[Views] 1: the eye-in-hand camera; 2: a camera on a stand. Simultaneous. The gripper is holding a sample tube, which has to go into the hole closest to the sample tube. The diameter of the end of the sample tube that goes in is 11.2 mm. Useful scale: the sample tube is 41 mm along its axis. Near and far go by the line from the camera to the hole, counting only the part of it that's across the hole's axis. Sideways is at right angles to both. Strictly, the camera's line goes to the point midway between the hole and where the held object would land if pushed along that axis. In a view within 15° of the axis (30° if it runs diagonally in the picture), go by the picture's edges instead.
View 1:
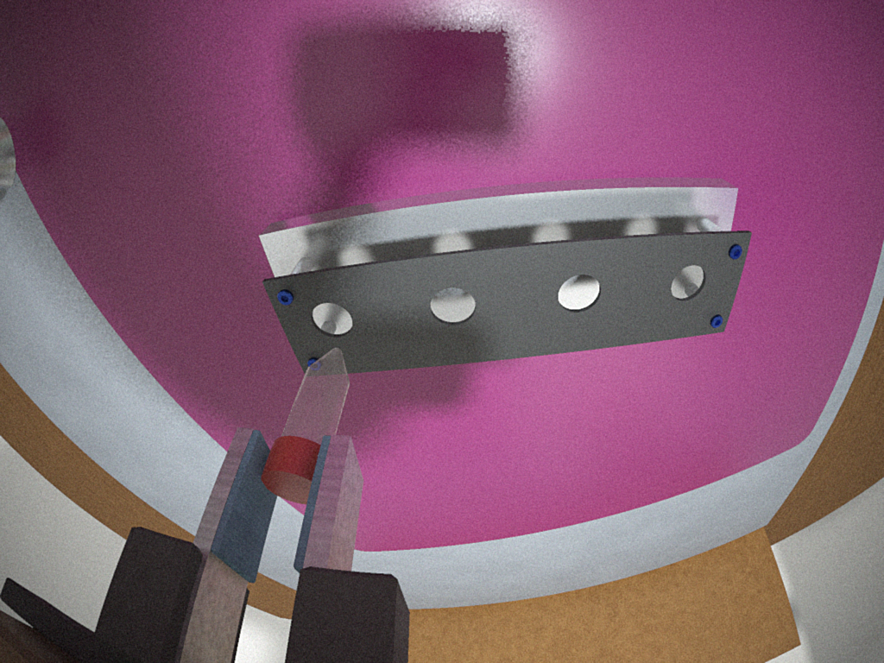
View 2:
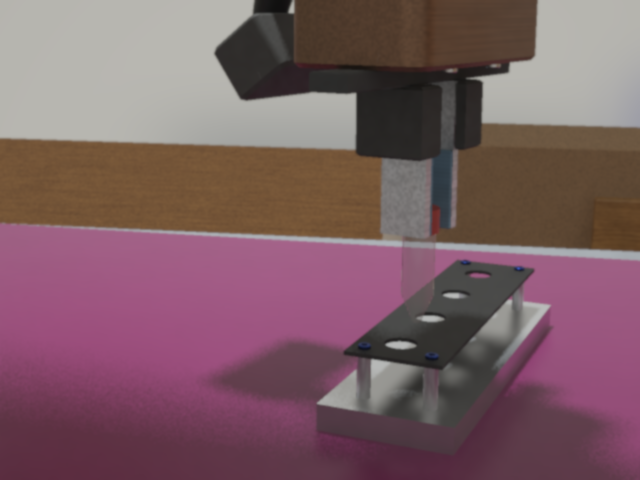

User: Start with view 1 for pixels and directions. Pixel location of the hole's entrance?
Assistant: (331, 320)
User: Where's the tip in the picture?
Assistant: (336, 352)
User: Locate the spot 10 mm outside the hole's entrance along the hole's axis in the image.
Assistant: (322, 344)
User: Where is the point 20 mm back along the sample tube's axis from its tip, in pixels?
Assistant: (317, 410)
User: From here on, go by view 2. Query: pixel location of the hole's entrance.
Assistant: (401, 343)
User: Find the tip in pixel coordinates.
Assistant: (416, 321)
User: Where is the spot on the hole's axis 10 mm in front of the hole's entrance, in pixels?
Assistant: (401, 315)
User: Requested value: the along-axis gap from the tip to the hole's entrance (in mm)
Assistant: 7.9
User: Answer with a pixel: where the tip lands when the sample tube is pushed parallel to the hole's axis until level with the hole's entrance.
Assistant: (415, 343)
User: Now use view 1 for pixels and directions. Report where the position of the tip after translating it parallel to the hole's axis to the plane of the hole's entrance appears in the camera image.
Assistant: (343, 333)
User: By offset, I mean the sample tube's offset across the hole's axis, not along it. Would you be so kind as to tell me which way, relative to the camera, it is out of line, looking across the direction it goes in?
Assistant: Away from the camera
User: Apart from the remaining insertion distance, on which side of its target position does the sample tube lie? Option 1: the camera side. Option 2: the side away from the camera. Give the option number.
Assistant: 2
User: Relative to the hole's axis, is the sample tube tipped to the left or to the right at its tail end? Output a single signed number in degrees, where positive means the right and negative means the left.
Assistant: -1
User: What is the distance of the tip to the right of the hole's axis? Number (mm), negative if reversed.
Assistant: 4.3
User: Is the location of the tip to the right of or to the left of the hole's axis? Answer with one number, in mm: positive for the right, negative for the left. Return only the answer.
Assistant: 4.3
